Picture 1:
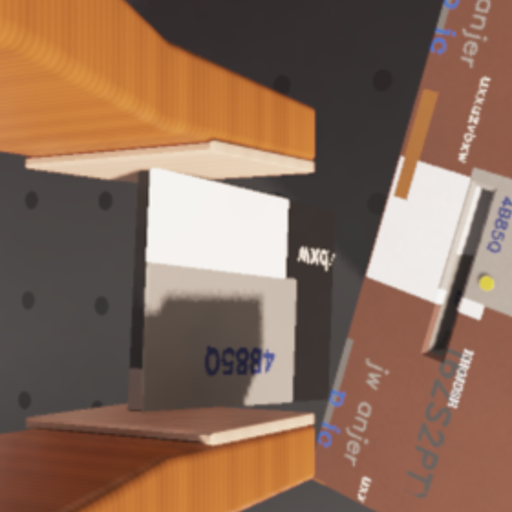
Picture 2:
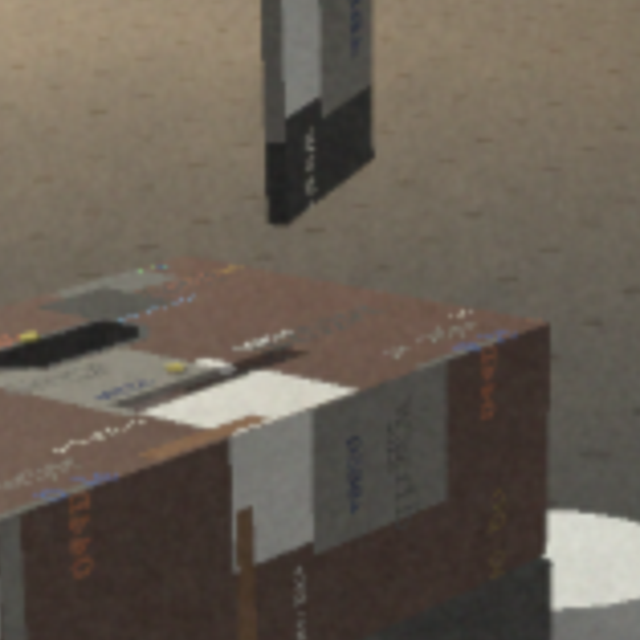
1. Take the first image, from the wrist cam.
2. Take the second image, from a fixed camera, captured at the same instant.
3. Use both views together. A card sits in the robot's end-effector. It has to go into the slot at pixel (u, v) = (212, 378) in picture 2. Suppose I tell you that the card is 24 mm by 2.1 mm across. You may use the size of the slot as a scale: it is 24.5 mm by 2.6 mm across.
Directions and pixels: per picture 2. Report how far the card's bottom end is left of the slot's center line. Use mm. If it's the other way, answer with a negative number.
-11
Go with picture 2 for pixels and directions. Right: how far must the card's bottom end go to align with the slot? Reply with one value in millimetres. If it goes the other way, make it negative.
-11
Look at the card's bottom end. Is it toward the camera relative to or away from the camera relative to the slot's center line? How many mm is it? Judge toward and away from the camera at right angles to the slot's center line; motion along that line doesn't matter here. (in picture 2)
0 mm
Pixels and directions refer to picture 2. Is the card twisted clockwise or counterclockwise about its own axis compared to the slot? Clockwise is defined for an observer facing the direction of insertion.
counterclockwise
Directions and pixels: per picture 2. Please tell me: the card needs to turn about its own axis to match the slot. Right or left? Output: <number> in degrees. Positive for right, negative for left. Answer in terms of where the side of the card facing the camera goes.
-18.6
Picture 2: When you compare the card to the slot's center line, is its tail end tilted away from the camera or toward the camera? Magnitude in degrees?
3.6 degrees toward
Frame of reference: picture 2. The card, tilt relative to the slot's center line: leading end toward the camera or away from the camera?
away
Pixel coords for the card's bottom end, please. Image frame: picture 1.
[325, 305]
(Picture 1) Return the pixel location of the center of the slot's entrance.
[458, 272]
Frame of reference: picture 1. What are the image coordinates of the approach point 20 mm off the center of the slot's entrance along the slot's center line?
[386, 269]
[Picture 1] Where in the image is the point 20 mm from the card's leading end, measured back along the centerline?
[221, 296]
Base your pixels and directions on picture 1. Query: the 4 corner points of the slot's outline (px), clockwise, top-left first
[475, 186], [491, 191], [441, 357], [425, 351]
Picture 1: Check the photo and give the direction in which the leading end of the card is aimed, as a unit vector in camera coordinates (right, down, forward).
[0.45, 0.06, 0.89]
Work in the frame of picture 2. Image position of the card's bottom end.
[322, 192]
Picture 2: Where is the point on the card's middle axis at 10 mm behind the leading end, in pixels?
[320, 88]
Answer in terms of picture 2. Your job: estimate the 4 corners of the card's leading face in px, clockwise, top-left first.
[266, 225], [354, 159], [374, 161], [288, 227]
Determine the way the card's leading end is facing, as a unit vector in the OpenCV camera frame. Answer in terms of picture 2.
[0.01, 0.90, 0.43]
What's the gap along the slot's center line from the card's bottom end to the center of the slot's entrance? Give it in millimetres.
18 mm
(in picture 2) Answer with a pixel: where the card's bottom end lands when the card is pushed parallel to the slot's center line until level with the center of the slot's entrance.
[325, 375]
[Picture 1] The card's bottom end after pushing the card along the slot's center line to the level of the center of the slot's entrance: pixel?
[395, 303]
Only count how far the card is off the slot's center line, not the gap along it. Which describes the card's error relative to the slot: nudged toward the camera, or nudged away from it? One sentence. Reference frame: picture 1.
It's nudged away from the camera.
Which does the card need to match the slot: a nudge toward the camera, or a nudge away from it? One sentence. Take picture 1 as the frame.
It needs a nudge toward the camera.
